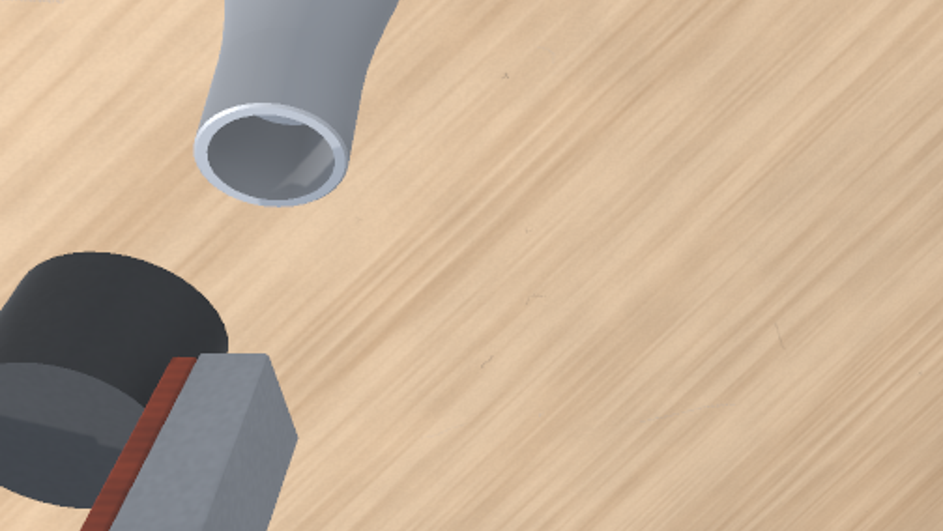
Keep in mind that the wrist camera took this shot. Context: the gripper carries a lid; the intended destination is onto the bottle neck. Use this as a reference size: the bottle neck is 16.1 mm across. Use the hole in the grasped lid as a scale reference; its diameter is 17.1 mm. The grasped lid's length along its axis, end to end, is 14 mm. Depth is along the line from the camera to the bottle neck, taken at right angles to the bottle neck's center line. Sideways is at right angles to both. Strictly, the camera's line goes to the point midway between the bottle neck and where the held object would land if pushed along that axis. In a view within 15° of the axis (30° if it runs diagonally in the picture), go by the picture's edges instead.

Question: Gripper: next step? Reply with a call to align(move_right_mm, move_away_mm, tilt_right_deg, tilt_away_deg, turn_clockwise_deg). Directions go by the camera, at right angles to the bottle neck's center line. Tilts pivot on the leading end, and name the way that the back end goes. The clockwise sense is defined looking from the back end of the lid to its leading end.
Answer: align(9.6, -4.9, 10, 0, 0)
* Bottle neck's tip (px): (271, 158)
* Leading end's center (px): (124, 324)
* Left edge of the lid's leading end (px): (16, 293)
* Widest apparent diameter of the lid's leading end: 220 px
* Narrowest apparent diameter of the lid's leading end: 133 px
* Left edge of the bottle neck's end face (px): (193, 143)
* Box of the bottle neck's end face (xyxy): [193, 105, 348, 208]
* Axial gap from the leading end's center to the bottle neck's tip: 22 mm
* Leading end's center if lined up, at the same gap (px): (235, 309)
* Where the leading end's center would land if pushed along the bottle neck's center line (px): (170, 171)
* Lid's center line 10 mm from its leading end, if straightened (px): (99, 406)
